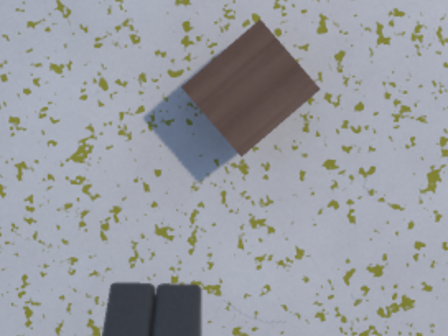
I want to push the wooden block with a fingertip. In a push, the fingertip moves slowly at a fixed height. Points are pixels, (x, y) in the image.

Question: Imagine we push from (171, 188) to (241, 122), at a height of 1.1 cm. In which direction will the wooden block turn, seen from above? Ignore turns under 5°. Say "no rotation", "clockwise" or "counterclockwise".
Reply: counterclockwise
